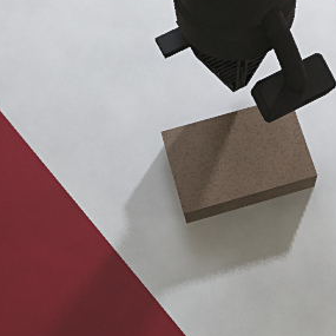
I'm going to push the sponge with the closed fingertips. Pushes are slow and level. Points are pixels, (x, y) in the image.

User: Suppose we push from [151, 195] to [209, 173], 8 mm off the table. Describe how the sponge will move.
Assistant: It slides along with almost no turn.
